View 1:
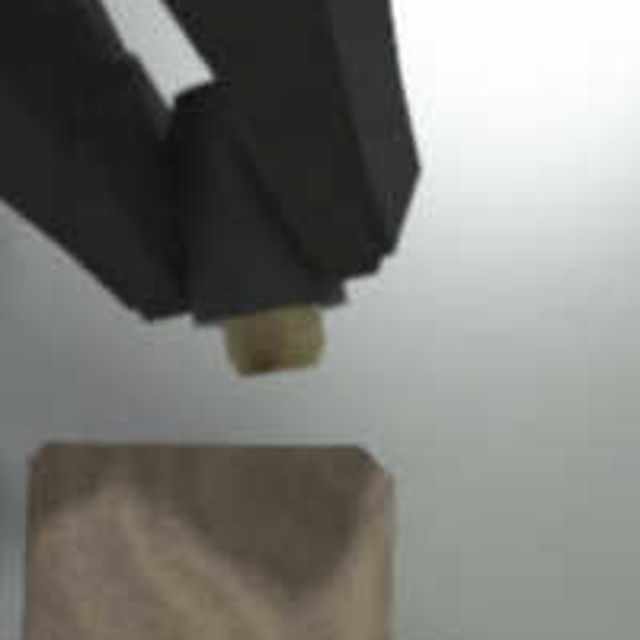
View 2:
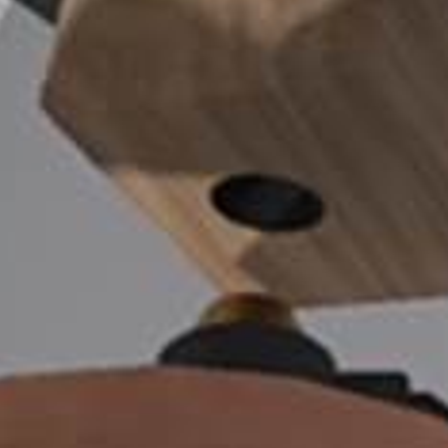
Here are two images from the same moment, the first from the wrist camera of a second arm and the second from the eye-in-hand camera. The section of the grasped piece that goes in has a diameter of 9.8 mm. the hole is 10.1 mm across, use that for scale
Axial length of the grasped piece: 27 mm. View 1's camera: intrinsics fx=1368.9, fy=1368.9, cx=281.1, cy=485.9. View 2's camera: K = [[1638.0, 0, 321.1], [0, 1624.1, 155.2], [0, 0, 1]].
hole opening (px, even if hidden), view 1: (245, 454)
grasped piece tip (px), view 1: (280, 371)
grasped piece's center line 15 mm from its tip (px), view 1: (256, 217)
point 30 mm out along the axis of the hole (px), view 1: (252, 138)
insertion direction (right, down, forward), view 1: [-0.02, 1.00, -0.03]
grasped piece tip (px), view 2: (248, 318)
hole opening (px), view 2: (266, 204)
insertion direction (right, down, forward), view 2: [0.12, -0.84, 0.52]
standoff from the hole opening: 8.4 mm
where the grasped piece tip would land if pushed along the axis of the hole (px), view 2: (262, 233)
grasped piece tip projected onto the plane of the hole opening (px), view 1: (278, 457)

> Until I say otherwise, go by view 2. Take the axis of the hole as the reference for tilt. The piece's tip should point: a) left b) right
b

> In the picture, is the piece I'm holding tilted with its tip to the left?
Yes

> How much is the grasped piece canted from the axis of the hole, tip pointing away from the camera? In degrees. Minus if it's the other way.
+10

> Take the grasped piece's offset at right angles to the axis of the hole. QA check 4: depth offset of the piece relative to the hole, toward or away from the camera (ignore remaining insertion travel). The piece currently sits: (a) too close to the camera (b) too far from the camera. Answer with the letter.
b

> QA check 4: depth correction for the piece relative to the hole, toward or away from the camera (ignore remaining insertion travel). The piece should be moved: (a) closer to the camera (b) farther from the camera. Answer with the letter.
a
